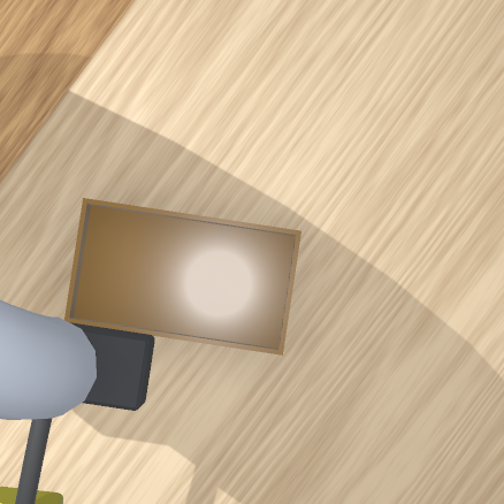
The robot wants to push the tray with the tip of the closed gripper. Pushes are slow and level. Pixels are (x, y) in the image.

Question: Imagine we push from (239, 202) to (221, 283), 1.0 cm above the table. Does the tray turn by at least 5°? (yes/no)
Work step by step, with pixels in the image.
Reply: In the image, it goes mostly down.
The center of mass is at (184, 276).
The push's line passes right of the center of mass.
Pushing down, right of the center of mass, turns it clockwise.
Answer: yes
